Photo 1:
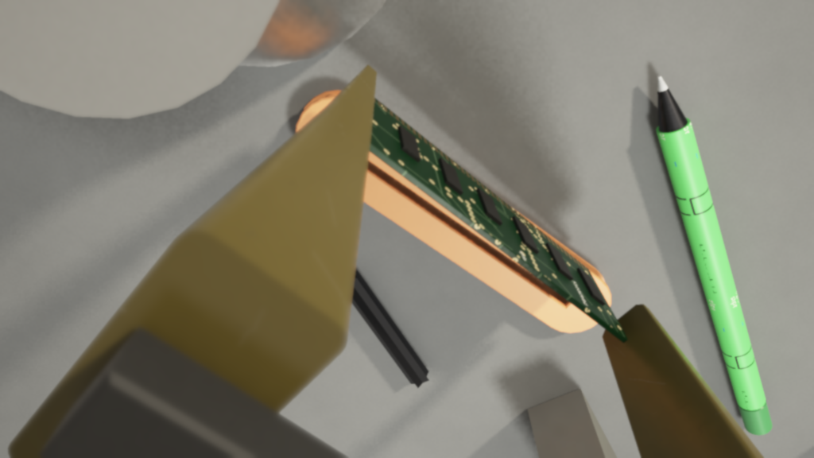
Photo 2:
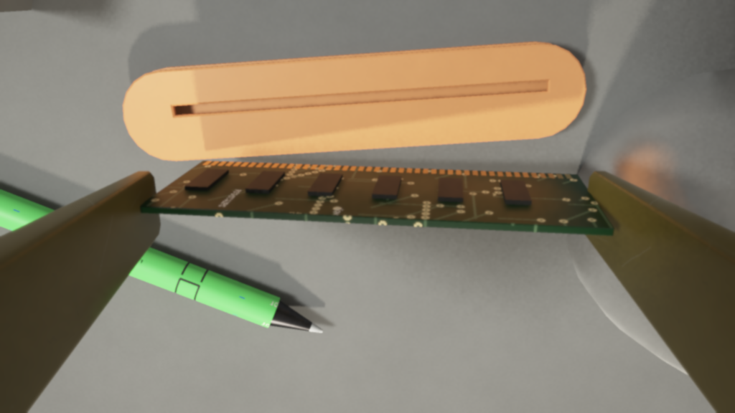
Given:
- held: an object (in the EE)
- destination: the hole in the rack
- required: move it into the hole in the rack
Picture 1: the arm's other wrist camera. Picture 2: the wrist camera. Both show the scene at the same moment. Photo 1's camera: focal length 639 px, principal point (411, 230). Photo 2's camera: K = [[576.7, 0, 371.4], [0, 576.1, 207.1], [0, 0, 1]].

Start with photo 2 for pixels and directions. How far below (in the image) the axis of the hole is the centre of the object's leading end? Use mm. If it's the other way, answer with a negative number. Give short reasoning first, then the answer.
Leading end at (383, 169), hole at (358, 98)
Gap along the axis ≈ 7.1 mm
Pushed straight in, it lands at (383, 162)
Its miss has a component of 63.0 px toward the bottom of the picture
Scale that way ≈ 3.79 px/mm
Offset = 63.0 / 3.79 = 16.6 mm
So: 16.6
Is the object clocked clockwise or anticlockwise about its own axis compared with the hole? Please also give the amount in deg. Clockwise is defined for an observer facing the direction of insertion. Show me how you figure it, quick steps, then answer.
Across its leading end, its midline runs from (212, 163) to (566, 176)
Matched to the hole, that would run from (214, 175) to (567, 164)
So it's rolled about 4° clockwise
So: clockwise, 4°
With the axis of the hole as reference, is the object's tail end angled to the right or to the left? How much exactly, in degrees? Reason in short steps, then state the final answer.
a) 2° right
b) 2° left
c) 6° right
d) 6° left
Leading end at (383, 169)
30 mm back along its center line: (367, 213)
If it were straight, that would be at (382, 213)
The difference has a component of 15.2 px to the left
At about 4.91 px/mm, that's 15.2 / 4.91 = 3.1 mm
Its tail end leans asin(3.1 / 30) = 6° that way, so its leading end points to the right
So: d
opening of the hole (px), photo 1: (456, 226)
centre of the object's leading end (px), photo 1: (481, 186)
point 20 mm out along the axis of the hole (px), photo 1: (461, 259)
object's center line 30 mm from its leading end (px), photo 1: (503, 242)
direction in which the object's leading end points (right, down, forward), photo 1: [-0.09, -0.52, 0.85]
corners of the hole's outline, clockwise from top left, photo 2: (177, 105), (542, 81), (542, 91), (179, 115)
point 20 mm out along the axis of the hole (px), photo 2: (353, 115)
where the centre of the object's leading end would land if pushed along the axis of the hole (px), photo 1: (478, 176)
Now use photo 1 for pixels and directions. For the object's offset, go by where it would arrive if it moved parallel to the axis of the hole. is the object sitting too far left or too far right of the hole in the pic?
too far right
